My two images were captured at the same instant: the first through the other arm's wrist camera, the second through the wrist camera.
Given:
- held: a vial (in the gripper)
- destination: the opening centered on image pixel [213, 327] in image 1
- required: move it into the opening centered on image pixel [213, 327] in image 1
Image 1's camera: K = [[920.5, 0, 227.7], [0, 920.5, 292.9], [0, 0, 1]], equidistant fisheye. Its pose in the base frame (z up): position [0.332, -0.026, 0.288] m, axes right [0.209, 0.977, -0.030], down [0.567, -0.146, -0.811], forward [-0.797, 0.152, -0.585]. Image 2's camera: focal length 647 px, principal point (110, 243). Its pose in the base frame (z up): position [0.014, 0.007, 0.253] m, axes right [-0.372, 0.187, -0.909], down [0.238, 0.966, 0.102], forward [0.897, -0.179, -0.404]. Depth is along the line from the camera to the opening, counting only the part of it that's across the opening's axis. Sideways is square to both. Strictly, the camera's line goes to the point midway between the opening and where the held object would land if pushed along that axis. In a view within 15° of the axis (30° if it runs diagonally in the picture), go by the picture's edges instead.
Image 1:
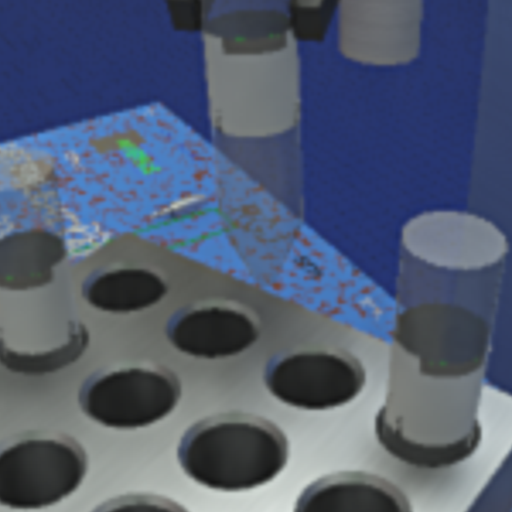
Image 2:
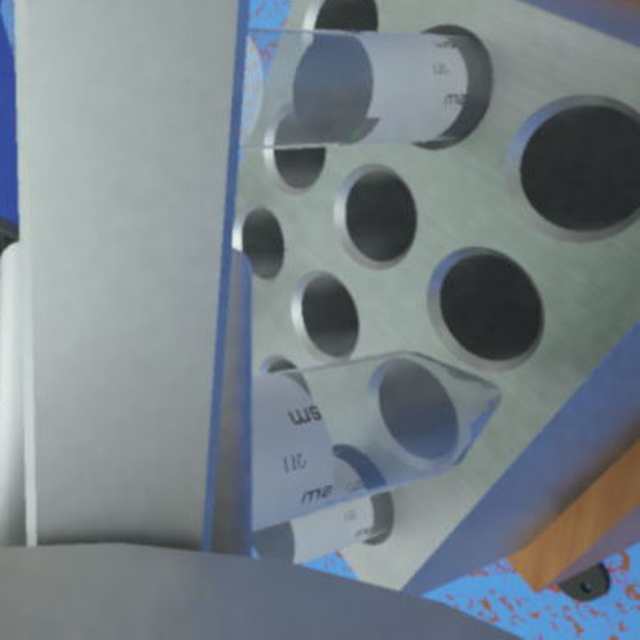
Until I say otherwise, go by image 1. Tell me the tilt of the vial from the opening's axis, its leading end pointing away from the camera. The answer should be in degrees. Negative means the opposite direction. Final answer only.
-1

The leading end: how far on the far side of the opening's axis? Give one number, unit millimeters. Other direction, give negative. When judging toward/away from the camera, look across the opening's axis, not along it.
7.8

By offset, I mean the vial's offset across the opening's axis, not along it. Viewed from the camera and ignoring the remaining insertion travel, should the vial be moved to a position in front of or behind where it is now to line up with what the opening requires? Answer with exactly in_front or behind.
in_front

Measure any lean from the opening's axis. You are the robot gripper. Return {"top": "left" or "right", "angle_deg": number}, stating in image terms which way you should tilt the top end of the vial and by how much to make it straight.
{"top": "right", "angle_deg": 2}

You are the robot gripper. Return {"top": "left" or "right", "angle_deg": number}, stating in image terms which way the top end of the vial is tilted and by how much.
{"top": "left", "angle_deg": 2}
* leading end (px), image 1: (265, 281)
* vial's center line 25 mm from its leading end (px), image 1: (261, 208)
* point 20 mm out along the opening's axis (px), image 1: (210, 271)
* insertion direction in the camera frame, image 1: [0.03, 0.81, 0.58]
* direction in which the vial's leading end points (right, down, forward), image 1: [0.07, 0.81, 0.58]
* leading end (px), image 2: (488, 394)
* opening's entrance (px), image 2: (480, 308)
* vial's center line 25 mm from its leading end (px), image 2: (401, 414)
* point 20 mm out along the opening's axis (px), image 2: (417, 322)
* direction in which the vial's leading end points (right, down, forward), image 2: [0.91, -0.06, 0.41]
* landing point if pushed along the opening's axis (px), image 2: (521, 384)
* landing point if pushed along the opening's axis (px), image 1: (265, 309)
